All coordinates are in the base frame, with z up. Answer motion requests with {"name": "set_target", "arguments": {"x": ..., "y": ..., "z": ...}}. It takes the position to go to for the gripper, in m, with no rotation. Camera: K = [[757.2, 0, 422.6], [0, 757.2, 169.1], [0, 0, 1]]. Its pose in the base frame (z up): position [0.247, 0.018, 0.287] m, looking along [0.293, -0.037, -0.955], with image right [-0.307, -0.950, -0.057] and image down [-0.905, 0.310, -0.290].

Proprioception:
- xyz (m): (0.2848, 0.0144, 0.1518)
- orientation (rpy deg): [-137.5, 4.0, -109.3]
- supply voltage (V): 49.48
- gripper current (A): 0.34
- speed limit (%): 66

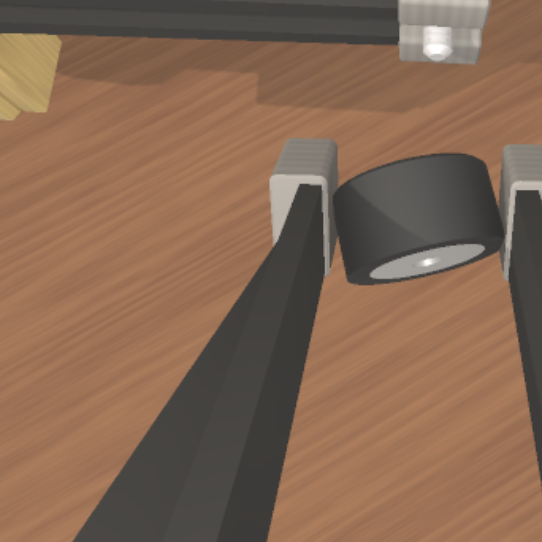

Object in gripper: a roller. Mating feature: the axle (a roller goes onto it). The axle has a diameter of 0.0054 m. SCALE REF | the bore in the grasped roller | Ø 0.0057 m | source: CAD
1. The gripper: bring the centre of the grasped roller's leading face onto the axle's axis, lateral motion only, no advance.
{"name": "set_target", "arguments": {"x": 0.2832, "y": 0.0097, "z": 0.1557}}
